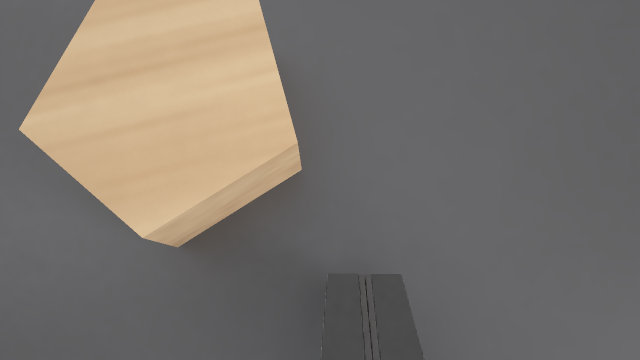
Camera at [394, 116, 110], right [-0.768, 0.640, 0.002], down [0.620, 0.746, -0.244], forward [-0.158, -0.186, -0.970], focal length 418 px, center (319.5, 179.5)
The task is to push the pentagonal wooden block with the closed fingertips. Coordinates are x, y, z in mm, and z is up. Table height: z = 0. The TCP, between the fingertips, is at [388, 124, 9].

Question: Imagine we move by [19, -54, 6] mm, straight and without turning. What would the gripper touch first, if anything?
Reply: The pentagonal wooden block

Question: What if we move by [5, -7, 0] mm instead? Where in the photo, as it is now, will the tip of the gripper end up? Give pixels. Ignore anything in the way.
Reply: [326, 284]
